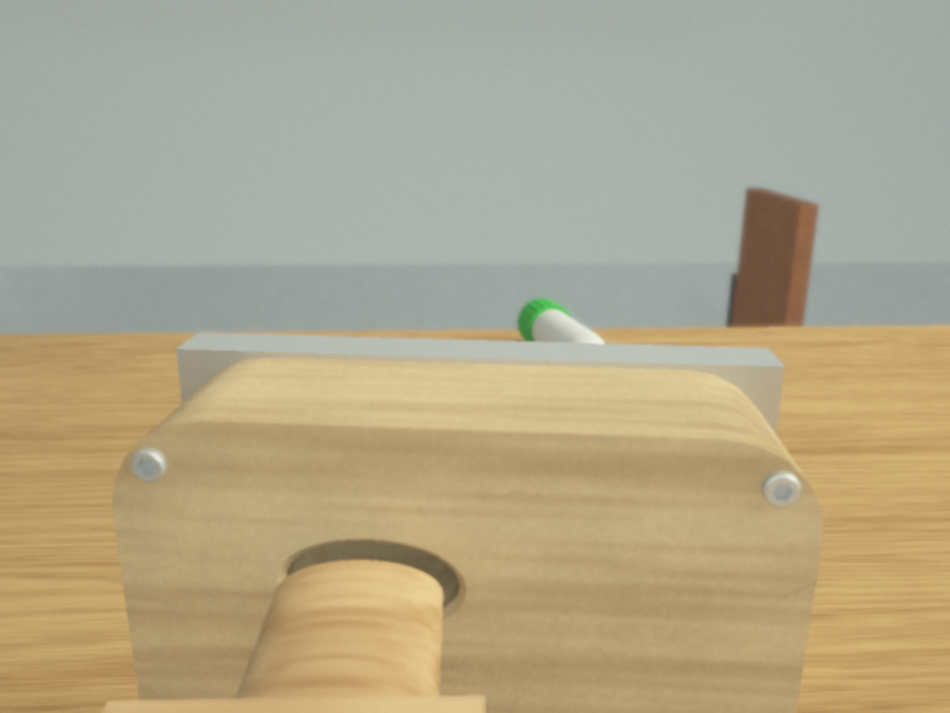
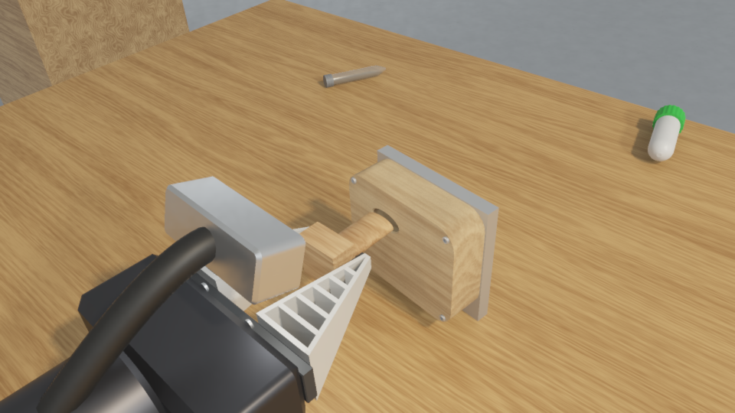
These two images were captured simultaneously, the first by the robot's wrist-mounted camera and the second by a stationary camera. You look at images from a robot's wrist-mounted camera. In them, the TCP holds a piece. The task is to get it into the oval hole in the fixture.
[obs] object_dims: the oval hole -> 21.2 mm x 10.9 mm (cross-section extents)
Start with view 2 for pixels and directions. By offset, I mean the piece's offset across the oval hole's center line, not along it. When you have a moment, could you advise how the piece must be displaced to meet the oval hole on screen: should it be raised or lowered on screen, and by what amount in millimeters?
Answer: Lowered, 1 mm

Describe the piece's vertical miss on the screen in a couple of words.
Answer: Too far up

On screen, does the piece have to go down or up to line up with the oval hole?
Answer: Down

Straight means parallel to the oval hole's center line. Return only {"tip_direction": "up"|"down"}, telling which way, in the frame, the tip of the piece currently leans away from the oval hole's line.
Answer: {"tip_direction": "up"}

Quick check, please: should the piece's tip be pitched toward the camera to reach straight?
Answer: Yes
